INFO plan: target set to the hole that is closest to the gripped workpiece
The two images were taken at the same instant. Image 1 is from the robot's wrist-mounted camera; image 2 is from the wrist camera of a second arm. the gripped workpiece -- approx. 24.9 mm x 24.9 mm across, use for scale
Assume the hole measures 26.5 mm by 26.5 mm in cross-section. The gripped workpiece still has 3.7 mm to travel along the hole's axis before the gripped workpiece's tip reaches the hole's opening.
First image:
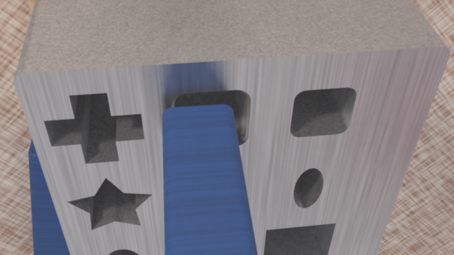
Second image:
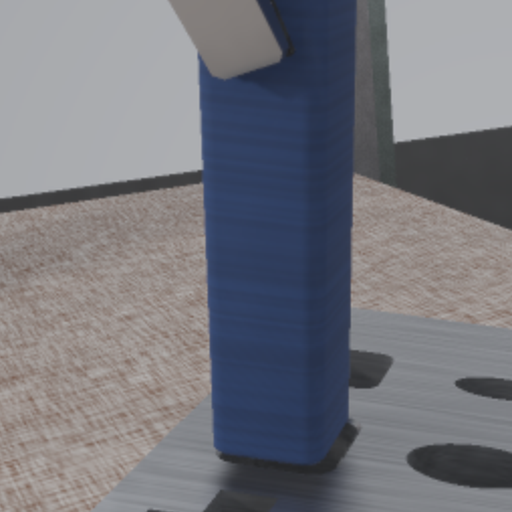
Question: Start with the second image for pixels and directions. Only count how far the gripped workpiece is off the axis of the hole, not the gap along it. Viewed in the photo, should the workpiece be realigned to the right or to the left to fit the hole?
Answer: Right

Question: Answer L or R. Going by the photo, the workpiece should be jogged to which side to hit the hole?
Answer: R

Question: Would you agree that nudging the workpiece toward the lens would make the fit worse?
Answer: Yes

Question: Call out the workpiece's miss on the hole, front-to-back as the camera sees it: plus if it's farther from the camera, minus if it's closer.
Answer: -5 mm

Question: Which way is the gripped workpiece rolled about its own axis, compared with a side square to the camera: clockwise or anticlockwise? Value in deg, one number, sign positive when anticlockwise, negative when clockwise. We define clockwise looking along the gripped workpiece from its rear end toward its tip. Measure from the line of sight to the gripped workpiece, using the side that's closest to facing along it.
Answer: -20

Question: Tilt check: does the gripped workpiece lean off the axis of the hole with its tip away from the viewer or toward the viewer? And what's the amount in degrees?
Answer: away, 1 degree
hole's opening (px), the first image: (211, 121)
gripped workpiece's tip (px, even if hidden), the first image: (198, 129)
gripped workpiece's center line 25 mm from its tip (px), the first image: (203, 181)
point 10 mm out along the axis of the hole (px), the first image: (214, 140)
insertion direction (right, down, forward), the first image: [-0.13, -0.68, 0.72]
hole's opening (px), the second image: (291, 438)
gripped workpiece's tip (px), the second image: (283, 434)
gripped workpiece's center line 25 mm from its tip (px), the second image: (282, 334)
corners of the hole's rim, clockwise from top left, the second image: (258, 405), (362, 421), (328, 475), (212, 457)
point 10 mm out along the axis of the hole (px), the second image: (291, 400)
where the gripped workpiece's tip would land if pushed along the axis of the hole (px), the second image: (283, 449)
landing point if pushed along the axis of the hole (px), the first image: (197, 122)

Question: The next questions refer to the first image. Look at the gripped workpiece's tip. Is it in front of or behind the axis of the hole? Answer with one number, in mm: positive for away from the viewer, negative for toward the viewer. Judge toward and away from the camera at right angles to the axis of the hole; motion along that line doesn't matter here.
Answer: 0
